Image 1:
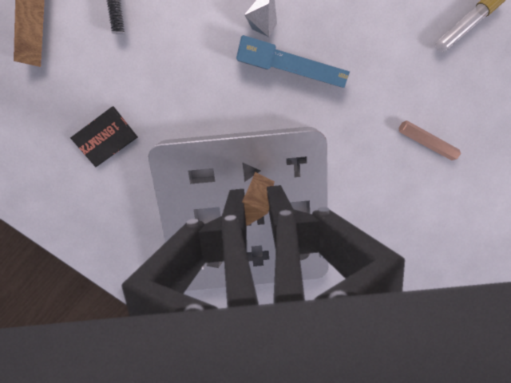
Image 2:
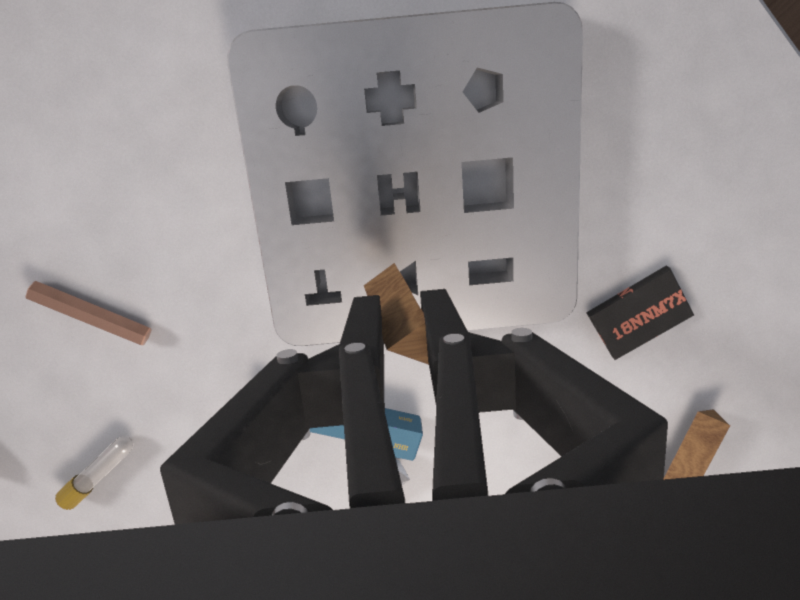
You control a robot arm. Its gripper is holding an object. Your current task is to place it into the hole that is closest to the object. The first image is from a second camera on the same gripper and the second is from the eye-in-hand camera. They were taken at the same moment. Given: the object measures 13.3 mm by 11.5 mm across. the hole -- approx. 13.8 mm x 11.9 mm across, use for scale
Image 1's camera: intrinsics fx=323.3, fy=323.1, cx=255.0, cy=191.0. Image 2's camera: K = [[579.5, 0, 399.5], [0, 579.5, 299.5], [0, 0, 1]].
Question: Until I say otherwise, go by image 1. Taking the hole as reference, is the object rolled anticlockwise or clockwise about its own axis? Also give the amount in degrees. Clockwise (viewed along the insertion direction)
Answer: 0°
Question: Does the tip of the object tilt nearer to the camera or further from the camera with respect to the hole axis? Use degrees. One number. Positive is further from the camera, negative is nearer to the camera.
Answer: +1
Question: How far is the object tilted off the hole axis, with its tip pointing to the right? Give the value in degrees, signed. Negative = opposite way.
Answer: +8
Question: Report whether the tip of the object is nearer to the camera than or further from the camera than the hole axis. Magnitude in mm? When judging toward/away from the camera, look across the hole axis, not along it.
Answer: further, 3.9 mm
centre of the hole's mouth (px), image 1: (249,171)
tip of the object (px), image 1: (262,181)
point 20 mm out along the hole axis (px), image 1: (249,180)
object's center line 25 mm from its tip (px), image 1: (257,195)
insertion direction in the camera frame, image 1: [-0.03, -0.33, 0.94]
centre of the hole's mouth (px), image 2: (406,279)
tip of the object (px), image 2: (385,282)
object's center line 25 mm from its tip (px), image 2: (397,308)
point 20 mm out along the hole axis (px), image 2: (408,297)
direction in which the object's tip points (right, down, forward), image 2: [-0.18, -0.35, 0.92]
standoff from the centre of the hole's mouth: 12.5 mm
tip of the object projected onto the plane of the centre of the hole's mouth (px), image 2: (385,271)
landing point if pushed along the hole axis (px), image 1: (261,176)
